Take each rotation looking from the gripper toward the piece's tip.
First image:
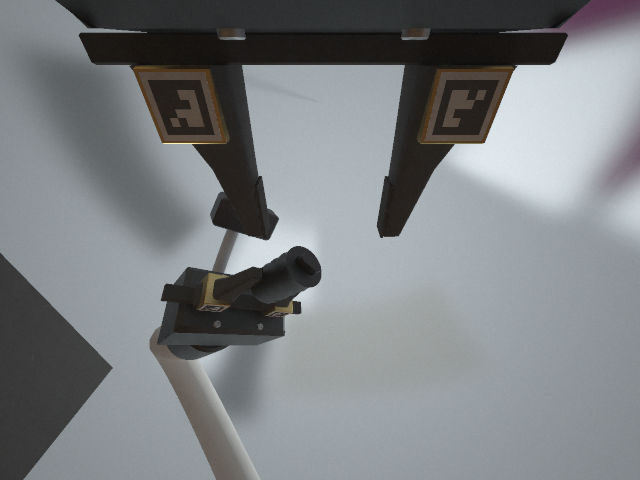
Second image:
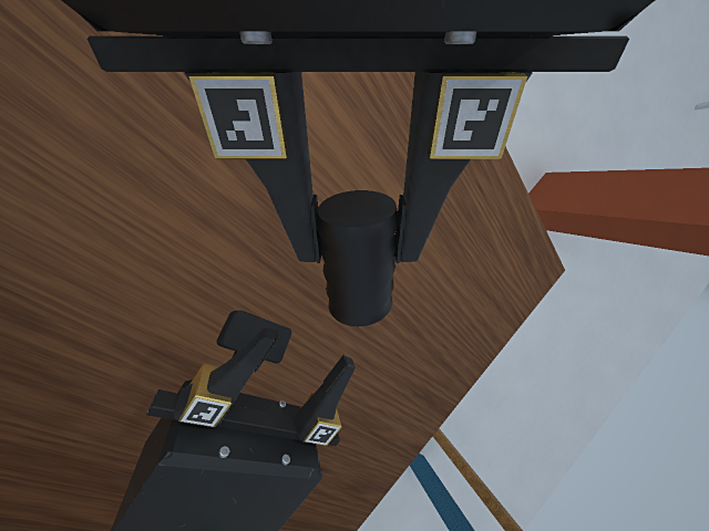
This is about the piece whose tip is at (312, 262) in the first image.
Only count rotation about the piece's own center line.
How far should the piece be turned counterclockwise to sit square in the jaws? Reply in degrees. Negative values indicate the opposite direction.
-26
